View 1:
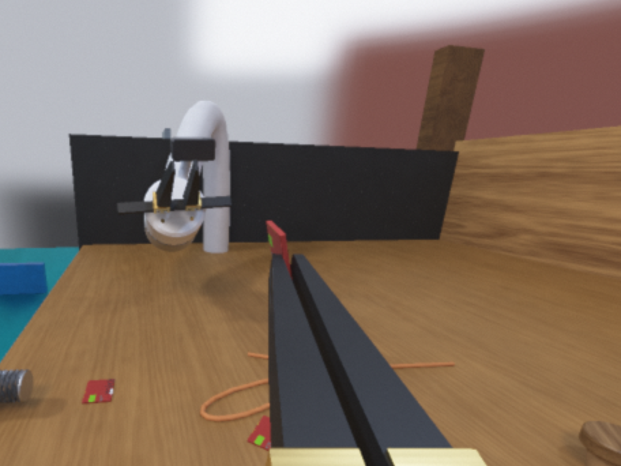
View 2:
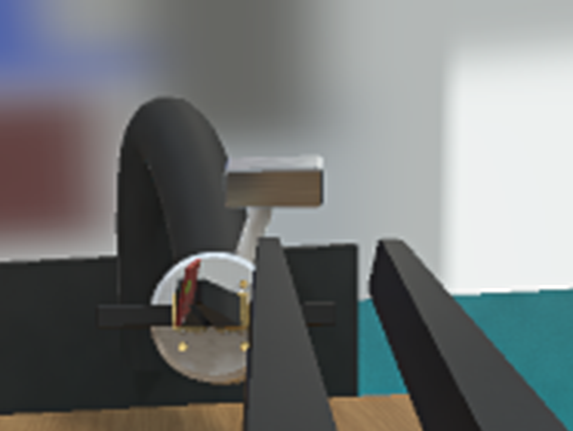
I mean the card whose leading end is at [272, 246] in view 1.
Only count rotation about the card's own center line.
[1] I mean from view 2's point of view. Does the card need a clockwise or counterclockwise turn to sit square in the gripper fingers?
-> Counterclockwise
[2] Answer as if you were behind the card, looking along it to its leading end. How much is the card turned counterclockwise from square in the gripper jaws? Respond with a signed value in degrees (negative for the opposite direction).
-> 13.5
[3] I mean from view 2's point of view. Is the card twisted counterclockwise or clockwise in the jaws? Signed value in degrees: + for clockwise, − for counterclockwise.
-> 13.5
